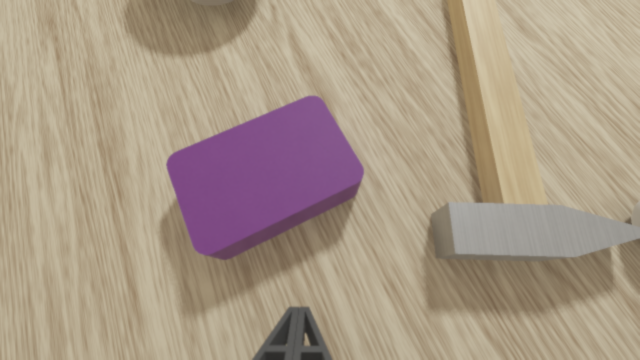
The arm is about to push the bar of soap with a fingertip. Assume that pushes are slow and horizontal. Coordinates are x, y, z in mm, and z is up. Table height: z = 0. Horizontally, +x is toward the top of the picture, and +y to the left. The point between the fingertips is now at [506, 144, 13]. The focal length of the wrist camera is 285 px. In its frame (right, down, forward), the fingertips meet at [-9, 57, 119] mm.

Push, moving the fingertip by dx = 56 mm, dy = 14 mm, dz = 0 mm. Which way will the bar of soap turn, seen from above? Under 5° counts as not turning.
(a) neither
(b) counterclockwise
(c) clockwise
a
